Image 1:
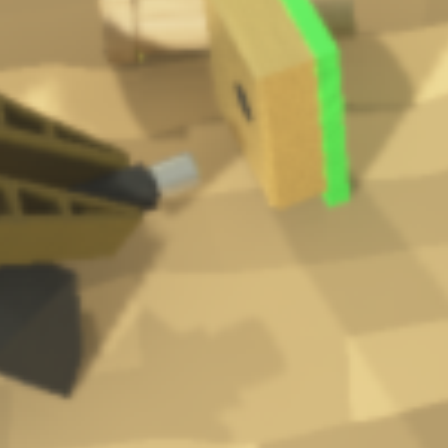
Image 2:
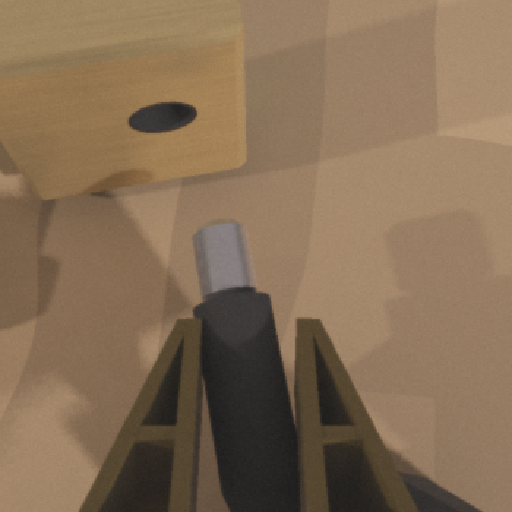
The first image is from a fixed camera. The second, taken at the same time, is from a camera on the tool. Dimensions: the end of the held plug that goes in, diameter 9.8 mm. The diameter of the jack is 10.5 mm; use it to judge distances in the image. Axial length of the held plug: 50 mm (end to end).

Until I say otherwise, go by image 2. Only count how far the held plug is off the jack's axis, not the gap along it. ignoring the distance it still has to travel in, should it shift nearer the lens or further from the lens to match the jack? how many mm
nearer the lens, 11.6 mm

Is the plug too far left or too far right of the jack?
right
